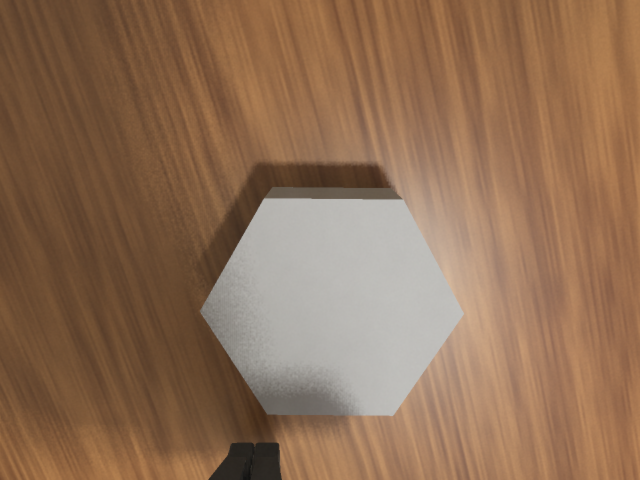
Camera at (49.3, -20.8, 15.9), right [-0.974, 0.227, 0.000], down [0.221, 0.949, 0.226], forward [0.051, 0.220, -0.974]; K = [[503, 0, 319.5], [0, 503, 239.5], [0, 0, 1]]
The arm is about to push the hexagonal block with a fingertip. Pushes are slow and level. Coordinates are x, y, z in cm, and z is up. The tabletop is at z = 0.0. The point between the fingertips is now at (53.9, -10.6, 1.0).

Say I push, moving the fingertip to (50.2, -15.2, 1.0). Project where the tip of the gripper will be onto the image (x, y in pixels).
(332, 309)

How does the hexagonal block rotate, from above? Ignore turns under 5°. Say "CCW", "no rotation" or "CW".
no rotation

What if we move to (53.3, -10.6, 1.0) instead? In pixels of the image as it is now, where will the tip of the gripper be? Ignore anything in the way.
(271, 453)

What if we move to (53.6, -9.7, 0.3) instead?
(270, 465)

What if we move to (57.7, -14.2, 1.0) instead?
(112, 385)
